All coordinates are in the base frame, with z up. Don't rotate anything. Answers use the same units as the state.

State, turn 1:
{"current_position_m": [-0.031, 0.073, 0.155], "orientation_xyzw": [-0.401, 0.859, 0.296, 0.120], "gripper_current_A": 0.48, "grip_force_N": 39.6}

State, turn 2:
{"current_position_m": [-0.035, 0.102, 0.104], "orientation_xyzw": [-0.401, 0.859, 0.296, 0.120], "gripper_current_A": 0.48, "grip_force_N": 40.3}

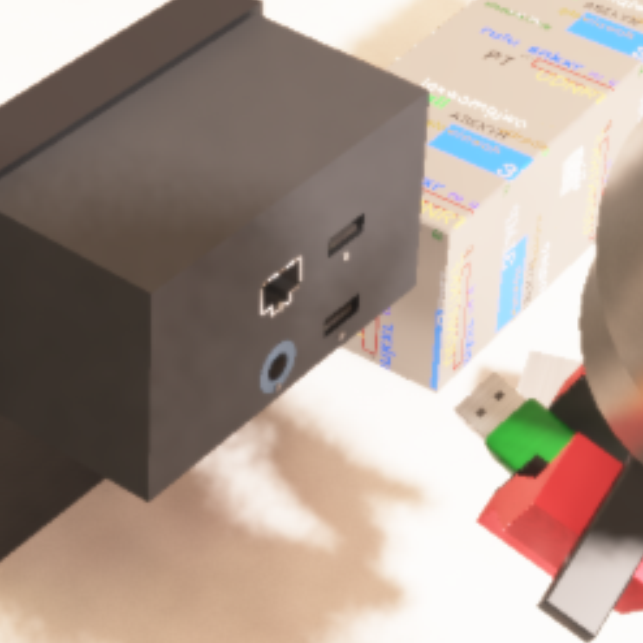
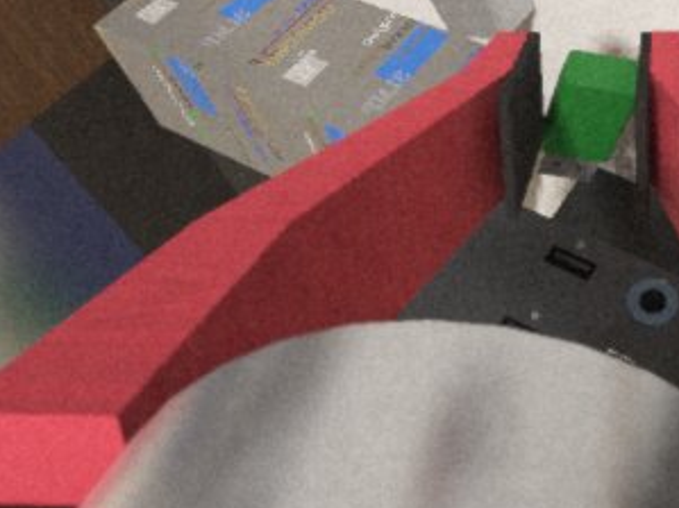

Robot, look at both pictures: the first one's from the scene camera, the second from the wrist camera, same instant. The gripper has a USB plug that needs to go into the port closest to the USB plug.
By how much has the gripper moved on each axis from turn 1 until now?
[-0.004, 0.029, -0.051]
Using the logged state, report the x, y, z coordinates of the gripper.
[-0.035, 0.102, 0.104]
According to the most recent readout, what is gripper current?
0.48 A
